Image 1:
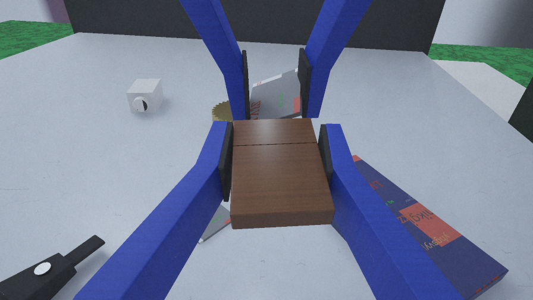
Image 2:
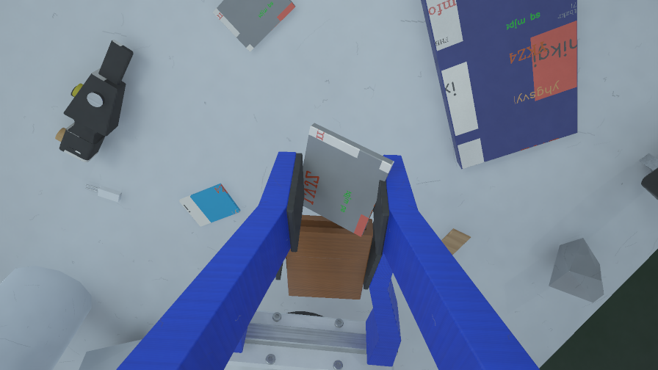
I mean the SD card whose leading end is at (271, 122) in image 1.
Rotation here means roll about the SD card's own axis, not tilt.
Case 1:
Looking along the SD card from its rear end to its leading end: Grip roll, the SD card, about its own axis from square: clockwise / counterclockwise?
clockwise
